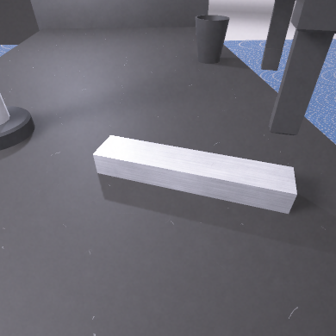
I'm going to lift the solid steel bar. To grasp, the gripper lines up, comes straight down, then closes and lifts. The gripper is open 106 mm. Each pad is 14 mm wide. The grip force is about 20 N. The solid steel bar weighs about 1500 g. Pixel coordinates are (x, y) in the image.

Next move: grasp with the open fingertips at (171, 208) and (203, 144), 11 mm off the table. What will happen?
It's held firmly, and lifts cleanly.
